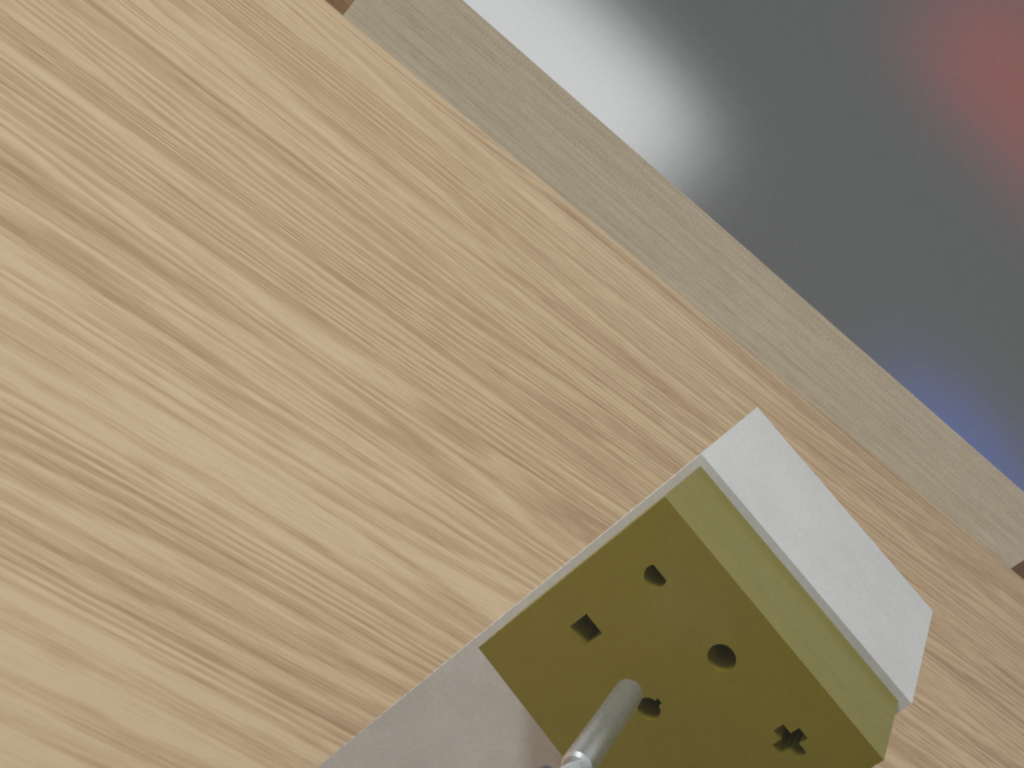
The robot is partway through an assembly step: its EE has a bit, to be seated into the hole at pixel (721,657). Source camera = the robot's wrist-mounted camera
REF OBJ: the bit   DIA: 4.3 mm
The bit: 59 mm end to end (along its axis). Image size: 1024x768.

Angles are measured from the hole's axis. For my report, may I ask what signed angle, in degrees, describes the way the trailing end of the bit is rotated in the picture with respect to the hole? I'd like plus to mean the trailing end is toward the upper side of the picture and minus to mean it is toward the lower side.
+4°
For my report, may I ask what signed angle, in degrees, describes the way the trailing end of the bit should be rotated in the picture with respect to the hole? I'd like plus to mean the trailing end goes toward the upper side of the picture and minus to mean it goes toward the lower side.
-4°
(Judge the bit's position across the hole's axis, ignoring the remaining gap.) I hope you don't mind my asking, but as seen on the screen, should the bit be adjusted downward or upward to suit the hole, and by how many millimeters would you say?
Upward, 2.9 mm
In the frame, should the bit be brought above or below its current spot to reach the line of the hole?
Above
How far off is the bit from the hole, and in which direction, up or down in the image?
2.9 mm down
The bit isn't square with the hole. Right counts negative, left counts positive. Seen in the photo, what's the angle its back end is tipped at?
-4°
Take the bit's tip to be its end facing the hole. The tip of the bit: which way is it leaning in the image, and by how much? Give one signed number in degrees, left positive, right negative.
4°
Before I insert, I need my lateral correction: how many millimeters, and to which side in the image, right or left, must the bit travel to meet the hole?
11.0 mm, right
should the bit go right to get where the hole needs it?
yes
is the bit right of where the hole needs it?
no
